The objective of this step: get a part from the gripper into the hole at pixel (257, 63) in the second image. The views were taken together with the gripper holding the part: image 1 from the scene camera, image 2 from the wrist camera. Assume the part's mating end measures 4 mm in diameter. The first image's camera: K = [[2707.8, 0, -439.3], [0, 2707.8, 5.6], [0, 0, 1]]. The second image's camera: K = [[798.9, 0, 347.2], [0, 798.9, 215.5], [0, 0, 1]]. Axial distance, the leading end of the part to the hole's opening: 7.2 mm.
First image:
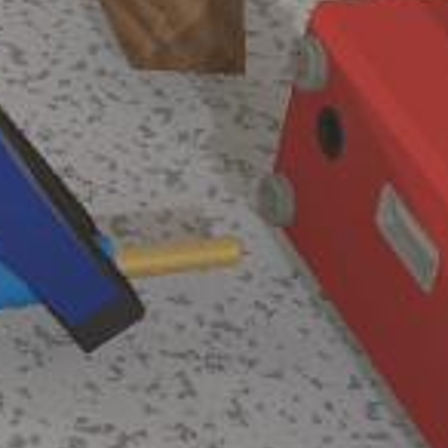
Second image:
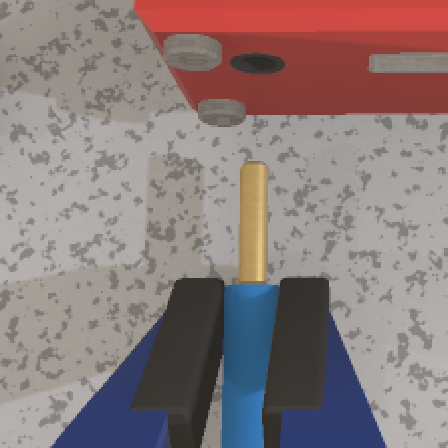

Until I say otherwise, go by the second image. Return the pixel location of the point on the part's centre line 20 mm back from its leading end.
(252, 301)
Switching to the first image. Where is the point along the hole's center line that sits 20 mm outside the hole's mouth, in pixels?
(177, 149)
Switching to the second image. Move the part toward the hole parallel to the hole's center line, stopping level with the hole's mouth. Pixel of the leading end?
(255, 115)
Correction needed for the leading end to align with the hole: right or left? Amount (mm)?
0.2 mm right
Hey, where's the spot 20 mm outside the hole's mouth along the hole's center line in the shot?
(254, 224)
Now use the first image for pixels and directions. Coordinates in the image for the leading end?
(237, 249)
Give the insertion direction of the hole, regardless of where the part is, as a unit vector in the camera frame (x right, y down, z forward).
[0.98, -0.09, 0.19]
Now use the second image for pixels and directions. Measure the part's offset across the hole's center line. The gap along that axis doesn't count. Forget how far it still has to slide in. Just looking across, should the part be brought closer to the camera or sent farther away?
closer
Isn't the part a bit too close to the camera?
No
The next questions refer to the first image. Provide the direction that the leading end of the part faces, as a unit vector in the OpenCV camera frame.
[0.98, -0.09, 0.20]
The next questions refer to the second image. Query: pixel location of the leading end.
(254, 162)
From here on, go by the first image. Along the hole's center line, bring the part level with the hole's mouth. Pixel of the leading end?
(290, 243)
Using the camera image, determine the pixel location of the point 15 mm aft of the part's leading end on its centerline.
(127, 262)
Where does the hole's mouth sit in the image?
(329, 133)
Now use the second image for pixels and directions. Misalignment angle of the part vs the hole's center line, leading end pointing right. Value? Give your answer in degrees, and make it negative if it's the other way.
0
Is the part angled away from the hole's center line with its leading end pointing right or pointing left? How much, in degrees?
0°
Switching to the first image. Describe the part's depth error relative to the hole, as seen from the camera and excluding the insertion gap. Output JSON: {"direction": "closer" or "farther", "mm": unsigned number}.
{"direction": "farther", "mm": 14.7}
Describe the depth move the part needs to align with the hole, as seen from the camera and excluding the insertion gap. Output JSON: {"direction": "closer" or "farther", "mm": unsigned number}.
{"direction": "closer", "mm": 14.7}
